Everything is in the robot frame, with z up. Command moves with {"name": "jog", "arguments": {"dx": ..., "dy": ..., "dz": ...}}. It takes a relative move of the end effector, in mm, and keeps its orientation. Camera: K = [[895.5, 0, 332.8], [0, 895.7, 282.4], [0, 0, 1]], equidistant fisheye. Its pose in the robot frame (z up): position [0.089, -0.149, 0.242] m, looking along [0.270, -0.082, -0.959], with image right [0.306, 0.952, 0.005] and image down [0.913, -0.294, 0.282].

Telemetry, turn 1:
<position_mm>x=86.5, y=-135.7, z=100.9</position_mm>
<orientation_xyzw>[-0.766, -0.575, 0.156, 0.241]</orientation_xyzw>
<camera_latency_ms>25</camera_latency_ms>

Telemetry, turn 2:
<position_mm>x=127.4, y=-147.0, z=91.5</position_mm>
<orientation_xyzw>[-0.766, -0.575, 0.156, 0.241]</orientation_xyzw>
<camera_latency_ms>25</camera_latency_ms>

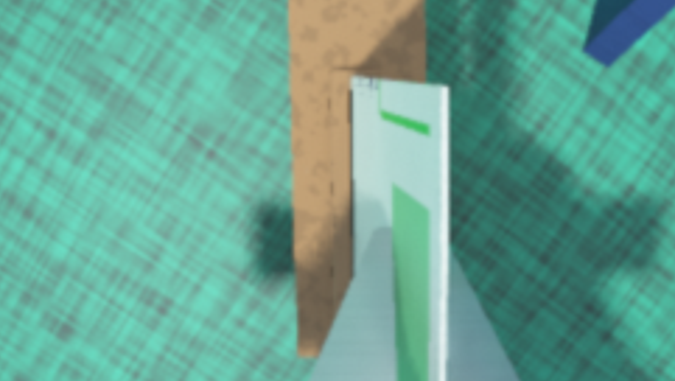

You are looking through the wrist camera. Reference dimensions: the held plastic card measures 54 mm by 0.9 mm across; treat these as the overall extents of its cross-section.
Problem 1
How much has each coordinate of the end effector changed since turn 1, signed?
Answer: x=40.9, y=-11.3, z=-9.4
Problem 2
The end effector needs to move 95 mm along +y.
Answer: {"name": "jog", "arguments": {"dx": 0.0, "dy": 95.0, "dz": 0.0}}
